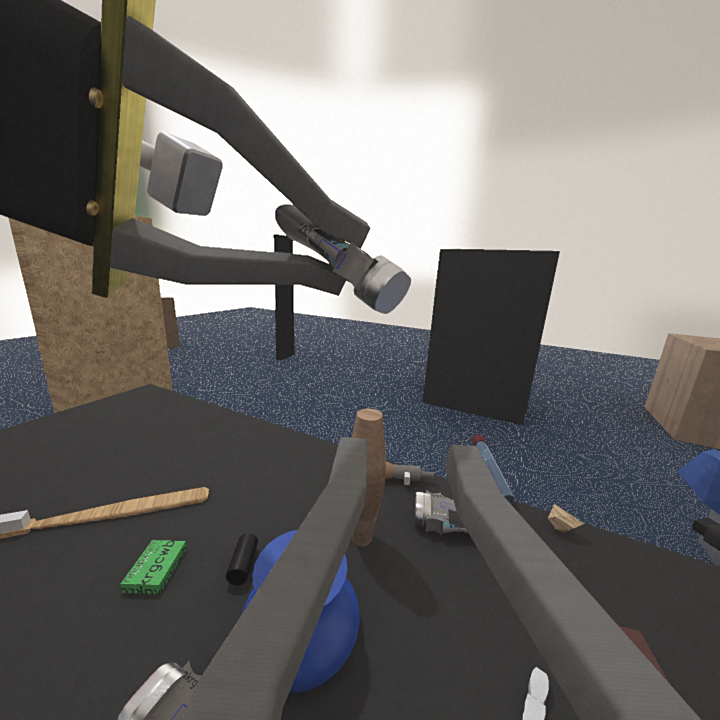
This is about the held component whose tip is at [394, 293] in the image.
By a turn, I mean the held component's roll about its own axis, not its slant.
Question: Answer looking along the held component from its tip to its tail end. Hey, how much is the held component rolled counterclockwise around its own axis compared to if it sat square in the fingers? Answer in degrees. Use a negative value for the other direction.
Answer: -16.3

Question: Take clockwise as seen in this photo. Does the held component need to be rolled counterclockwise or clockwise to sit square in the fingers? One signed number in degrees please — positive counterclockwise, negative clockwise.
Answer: 16.3

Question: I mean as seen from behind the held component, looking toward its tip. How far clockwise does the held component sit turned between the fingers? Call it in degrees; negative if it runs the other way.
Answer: -16.3

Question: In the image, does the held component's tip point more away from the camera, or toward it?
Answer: Toward
